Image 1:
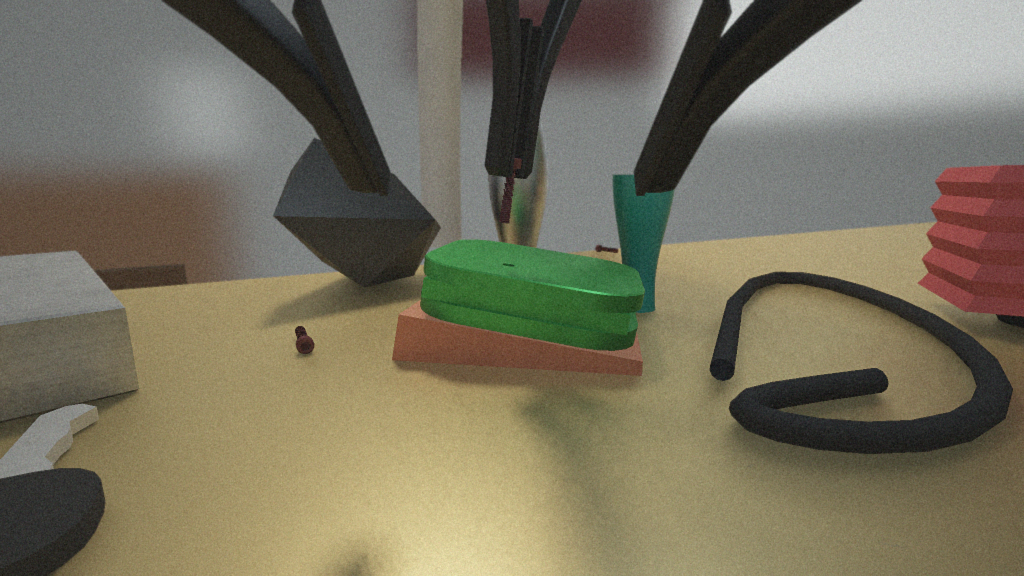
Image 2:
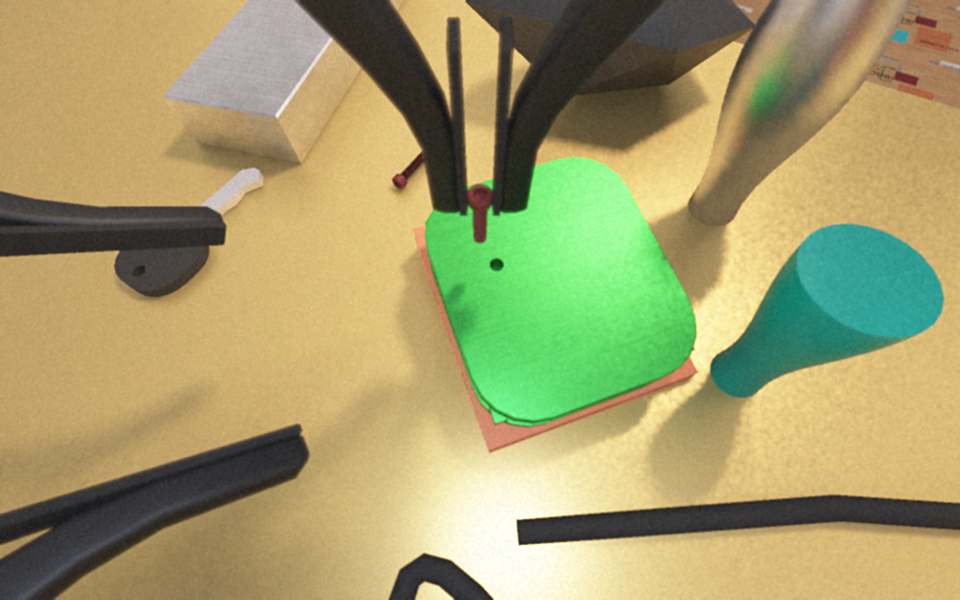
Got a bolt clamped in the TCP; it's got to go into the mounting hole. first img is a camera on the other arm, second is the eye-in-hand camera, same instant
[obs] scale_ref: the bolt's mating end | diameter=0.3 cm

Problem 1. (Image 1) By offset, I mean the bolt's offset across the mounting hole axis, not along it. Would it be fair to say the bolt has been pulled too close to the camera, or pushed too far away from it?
pulled

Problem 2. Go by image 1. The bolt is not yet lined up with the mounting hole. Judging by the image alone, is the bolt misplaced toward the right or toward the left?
Toward the left
